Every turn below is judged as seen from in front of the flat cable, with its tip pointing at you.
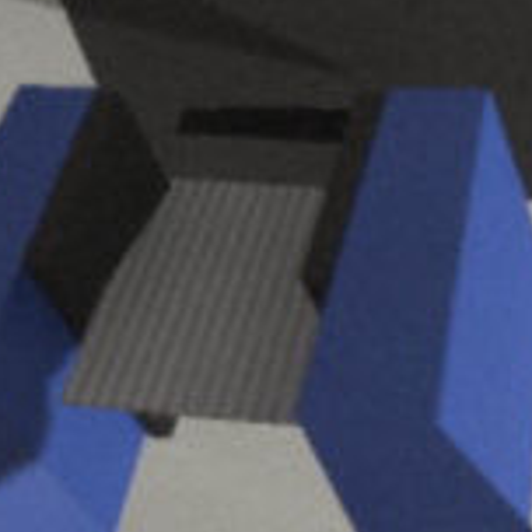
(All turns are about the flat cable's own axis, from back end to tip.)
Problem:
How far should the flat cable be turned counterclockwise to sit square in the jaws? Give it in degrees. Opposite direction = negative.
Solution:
-9

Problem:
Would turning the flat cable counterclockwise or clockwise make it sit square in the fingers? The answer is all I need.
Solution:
clockwise
